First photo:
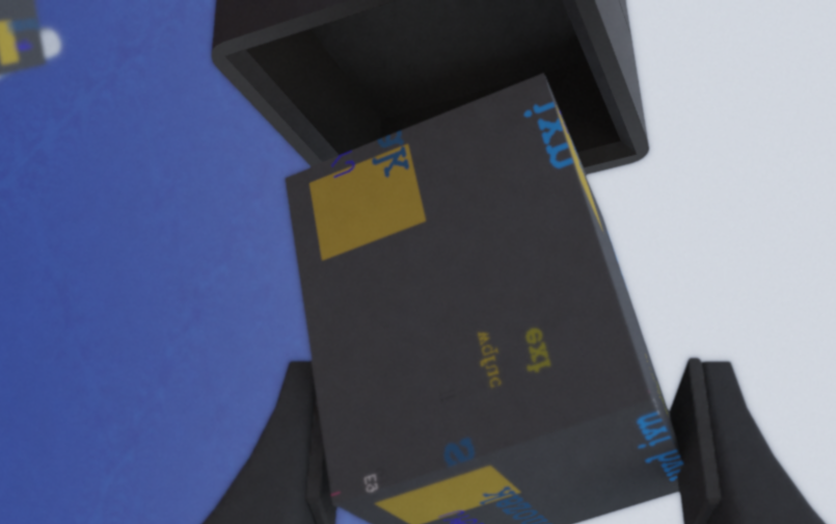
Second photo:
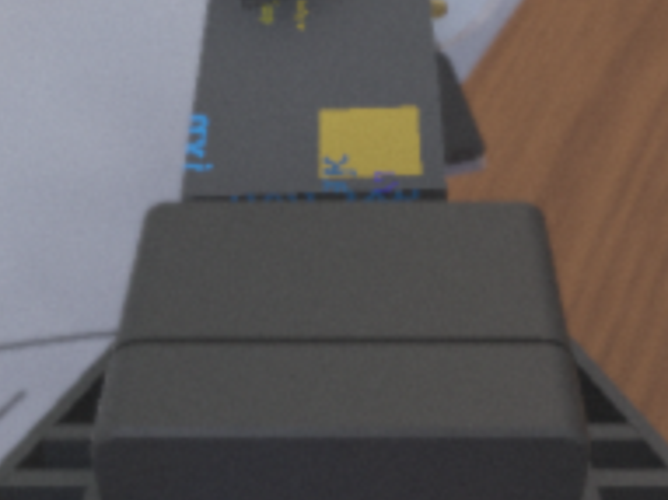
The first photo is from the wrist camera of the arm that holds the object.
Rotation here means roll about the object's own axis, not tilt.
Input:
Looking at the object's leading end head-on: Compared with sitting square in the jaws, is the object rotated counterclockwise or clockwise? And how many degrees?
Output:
clockwise, 18.8 deg
